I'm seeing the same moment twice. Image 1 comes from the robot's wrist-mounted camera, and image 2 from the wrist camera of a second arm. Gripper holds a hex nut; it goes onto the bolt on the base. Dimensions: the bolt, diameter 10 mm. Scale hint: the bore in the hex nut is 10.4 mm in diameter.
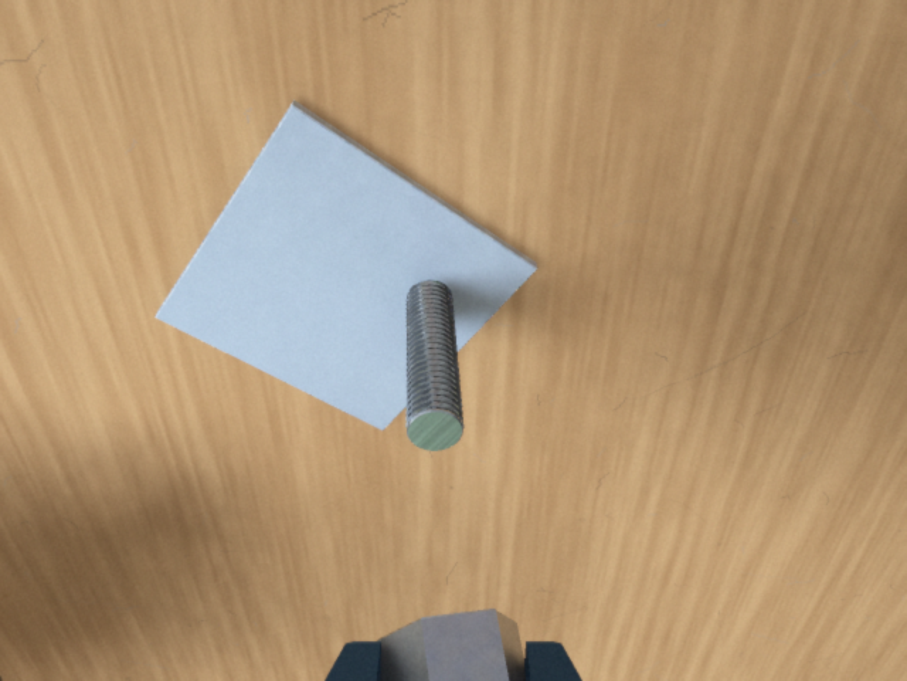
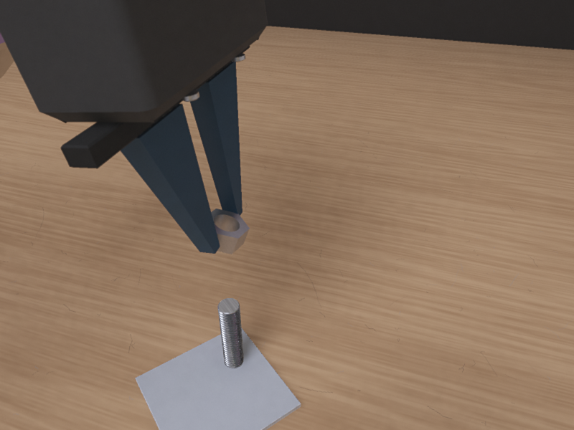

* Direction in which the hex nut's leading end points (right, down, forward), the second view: [-0.35, 0.78, 0.53]
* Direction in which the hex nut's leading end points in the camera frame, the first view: [-0.16, -0.82, 0.55]
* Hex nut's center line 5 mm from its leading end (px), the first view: [454, 670]

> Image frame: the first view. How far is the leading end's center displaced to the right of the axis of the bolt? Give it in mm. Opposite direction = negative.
0.6
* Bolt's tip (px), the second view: [228, 305]
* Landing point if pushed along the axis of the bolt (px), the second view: [227, 304]
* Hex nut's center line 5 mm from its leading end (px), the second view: [224, 229]
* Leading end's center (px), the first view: [448, 629]

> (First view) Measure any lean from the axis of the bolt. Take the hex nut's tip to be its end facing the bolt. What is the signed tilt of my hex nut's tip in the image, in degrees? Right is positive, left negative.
-6°

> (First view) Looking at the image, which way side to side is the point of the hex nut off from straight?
Left
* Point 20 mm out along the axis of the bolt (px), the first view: [439, 527]

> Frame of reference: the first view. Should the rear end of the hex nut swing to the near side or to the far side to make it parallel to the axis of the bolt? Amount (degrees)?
Near side, 19°

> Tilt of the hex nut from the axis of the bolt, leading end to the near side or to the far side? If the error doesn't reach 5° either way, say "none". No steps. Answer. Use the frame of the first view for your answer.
Near side
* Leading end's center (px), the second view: [221, 239]
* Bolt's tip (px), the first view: [435, 431]

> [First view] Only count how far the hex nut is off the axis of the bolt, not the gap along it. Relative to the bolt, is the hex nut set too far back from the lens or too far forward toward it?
Too far forward toward the lens, 0.7 mm.

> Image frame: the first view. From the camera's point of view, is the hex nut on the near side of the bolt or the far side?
The near side.
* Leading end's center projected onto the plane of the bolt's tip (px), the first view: [438, 428]
